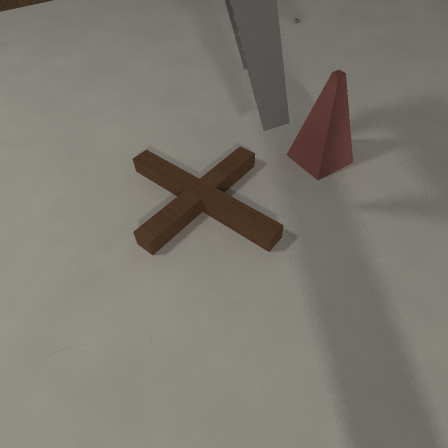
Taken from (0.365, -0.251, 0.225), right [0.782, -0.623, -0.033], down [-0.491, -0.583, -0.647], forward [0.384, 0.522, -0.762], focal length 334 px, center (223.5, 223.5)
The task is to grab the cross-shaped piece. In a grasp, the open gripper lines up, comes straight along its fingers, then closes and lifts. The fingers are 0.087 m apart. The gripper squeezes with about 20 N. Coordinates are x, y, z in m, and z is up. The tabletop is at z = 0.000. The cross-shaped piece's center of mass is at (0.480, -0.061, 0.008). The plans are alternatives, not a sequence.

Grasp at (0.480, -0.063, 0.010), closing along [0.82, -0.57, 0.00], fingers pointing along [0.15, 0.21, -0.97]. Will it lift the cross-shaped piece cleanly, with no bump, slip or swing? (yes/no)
yes

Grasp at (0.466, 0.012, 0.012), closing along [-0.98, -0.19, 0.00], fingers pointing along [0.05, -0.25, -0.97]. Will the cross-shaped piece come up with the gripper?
Yes.

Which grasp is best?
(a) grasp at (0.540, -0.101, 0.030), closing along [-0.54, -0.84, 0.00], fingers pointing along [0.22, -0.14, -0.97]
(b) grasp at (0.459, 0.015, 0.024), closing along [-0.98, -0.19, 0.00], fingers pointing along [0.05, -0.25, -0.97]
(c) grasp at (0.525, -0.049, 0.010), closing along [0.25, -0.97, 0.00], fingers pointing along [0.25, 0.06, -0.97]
(c)
